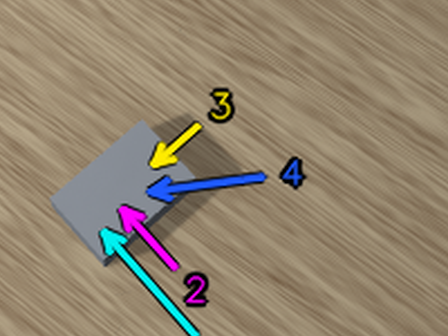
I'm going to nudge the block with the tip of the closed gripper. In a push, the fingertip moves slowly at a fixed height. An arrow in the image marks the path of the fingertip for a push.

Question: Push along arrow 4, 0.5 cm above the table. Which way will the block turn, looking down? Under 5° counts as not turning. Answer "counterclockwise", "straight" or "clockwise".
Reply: straight
